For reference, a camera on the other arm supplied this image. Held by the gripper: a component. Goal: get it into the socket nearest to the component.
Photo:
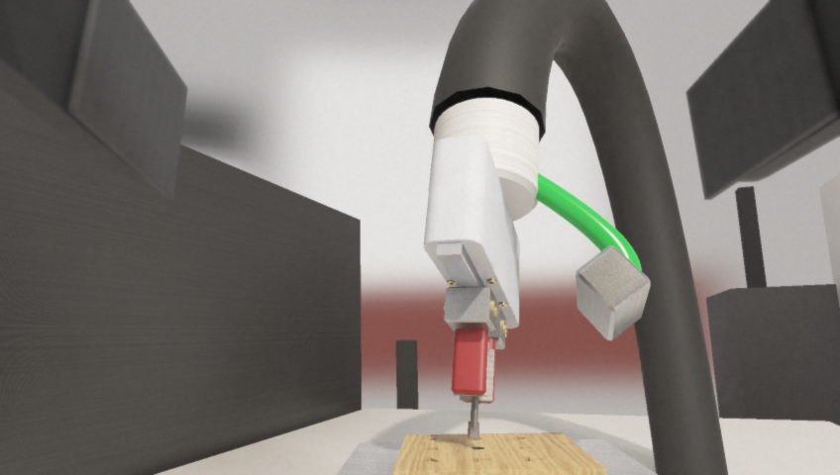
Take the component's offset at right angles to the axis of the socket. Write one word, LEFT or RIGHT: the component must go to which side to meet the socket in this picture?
RIGHT

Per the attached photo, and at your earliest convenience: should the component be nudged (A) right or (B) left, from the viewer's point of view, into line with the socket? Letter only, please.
A

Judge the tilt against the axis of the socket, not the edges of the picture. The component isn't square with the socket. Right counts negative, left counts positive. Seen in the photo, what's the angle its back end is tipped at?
-4.9°

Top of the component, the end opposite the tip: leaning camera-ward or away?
Away
